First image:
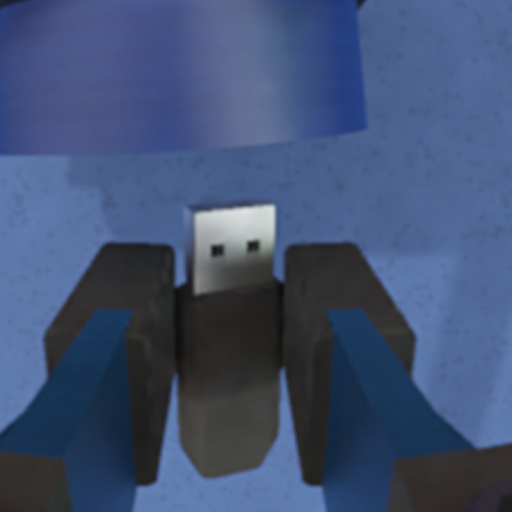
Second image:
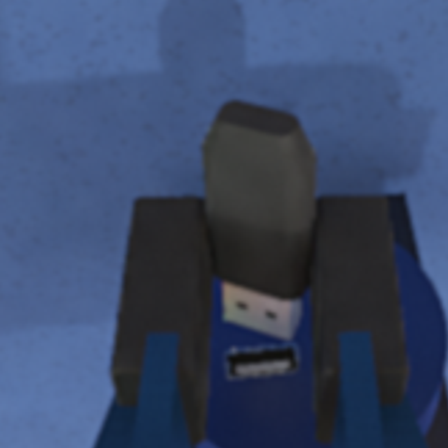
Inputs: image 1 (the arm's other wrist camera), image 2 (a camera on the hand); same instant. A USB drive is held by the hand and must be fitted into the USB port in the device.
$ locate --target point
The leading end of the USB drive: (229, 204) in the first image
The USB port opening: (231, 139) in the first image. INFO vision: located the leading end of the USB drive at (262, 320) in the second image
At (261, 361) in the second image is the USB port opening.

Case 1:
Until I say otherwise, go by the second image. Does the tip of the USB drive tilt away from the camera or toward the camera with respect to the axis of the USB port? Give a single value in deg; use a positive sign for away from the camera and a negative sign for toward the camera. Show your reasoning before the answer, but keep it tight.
Tip at (262, 320)
30 mm back along its center line: (259, 197)
If it were straight, that would be at (244, 215)
The difference has a component of 15.6 px away from the camera
At about 5.57 px/mm, that's 15.6 / 5.57 = 2.8 mm
Its back end leans asin(2.8 / 30) = 5° that way, so its tip points toward the camera
Answer: -5

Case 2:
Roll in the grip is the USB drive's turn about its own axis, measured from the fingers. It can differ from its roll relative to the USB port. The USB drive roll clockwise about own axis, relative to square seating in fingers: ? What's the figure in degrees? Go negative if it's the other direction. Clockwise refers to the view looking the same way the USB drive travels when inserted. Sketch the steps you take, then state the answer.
Across its tip, its midline runs from (230, 309) to (295, 330)
Square in the fingers, that would run from (227, 320) to (297, 319)
So it's rolled about 22° clockwise
Answer: 22

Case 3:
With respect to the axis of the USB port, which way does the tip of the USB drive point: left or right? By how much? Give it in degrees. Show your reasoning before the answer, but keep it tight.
Tip at (262, 320)
30 mm back along its center line: (259, 197)
If it were straight, that would be at (244, 215)
The difference has a component of 18.1 px right
At about 7.05 px/mm, that's 18.1 / 7.05 = 2.6 mm
Its back end leans asin(2.6 / 30) = 5° that way, so its tip points left
Answer: Left, 5°

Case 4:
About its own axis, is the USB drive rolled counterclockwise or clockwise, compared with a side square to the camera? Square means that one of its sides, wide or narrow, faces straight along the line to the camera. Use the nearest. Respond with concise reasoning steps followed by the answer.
Across its tip, its midline runs from (230, 309) to (295, 330)
Square to the camera, that would run from (227, 320) to (297, 319)
So it's rolled about 23° clockwise
Answer: Clockwise

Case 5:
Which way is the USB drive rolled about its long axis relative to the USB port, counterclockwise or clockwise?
Clockwise

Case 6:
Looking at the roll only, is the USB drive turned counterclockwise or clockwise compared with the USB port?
Clockwise

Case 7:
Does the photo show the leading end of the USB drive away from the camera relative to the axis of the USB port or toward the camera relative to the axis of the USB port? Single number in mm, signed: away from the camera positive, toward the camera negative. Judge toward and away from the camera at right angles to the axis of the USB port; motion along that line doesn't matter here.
3.1

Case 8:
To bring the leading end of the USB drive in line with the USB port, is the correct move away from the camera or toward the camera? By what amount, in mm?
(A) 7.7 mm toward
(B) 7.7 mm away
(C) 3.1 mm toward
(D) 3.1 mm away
C
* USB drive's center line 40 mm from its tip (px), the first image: (229, 442)
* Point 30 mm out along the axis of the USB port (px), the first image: (246, 352)
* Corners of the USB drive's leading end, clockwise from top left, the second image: (235, 300), (299, 320), (290, 340), (224, 319)
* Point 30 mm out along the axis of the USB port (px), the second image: (244, 270)
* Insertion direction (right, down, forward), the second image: [0.07, 0.55, 0.83]
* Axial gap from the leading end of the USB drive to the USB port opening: 9.1 mm
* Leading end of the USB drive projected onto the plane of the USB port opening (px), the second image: (266, 344)
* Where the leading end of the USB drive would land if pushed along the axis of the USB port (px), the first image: (224, 139)

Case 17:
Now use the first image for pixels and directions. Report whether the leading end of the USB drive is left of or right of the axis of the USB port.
Left

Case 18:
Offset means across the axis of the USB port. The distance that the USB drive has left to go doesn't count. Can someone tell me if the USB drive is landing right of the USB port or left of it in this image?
It's landing left of it.
